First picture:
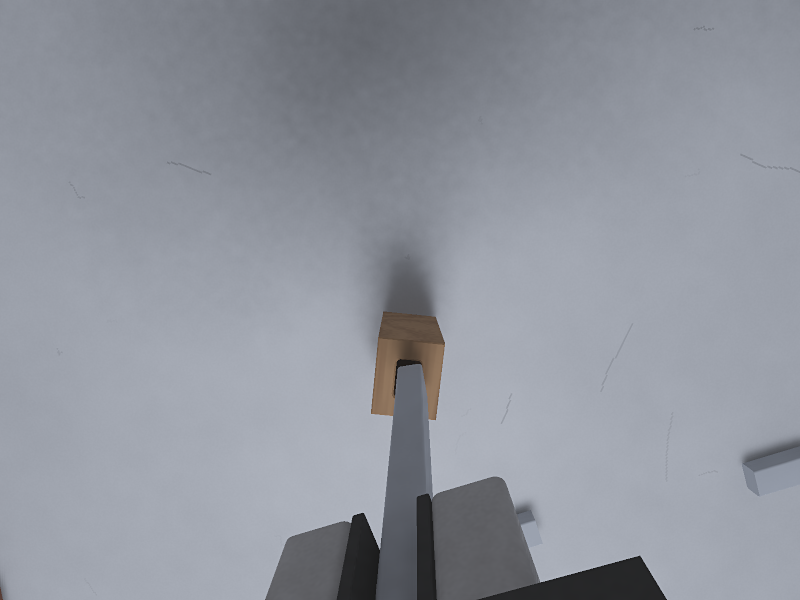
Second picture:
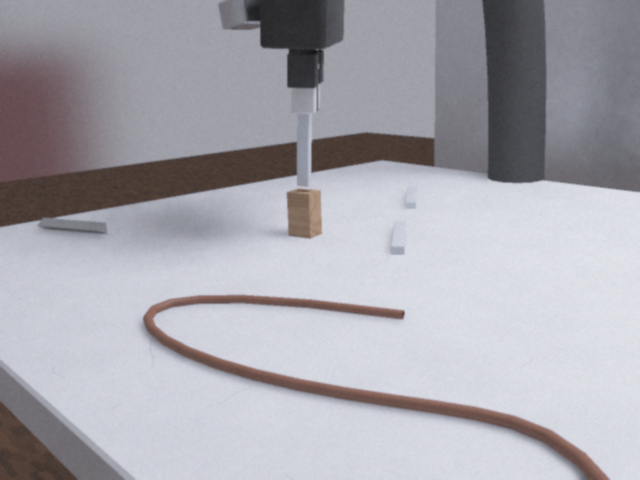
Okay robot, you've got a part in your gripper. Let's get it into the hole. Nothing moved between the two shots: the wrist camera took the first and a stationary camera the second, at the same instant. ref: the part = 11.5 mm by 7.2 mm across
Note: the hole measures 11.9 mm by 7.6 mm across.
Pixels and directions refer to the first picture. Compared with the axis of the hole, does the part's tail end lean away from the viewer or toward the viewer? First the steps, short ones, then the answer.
If it were straight, the part would be seen about 19° from end-on
It's seen about 23° from end-on
Its tail end leans 23 - 19 = 4° away from the viewer, so its tip points toward the viewer
Answer: away
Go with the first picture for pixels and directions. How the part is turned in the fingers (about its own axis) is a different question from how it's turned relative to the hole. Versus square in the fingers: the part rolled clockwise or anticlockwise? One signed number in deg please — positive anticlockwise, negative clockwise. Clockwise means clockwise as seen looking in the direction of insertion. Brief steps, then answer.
Across its tip, its midline runs from [400, 385] to [424, 381]
Square in the fingers, that would run from [401, 387] to [424, 379]
So it's rolled about 10° clockwise
Answer: -10
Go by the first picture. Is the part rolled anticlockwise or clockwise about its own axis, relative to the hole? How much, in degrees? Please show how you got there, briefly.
Across its tip, its midline runs from [400, 385] to [424, 381]
Matched to the hole, that would run from [400, 382] to [424, 384]
So it's rolled about 16° anticlockwise
Answer: 16° anticlockwise
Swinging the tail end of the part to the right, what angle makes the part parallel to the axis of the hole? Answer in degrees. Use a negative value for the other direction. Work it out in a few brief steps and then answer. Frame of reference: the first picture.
Tip at [412, 383]
50 mm back along its center line: [411, 483]
If it were straight, that would be at [418, 468]
The difference has a component of 8.1 px to the left
At about 5.15 px/mm, that's 8.1 / 5.15 = 1.6 mm
Its tail end leans asin(1.6 / 50) = 2° that way, so its tip points to the right
Answer: 2
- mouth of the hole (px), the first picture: [407, 379]
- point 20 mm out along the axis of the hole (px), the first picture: [408, 403]
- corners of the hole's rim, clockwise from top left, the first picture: [397, 359], [422, 361], [417, 399], [393, 396]
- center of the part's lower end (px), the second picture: [303, 185]
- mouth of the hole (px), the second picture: [303, 190]
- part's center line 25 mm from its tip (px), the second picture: [304, 158]
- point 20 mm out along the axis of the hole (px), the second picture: [302, 169]
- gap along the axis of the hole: 4.6 mm
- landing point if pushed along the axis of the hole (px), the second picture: [304, 190]
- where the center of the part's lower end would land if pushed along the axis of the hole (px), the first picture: [412, 378]
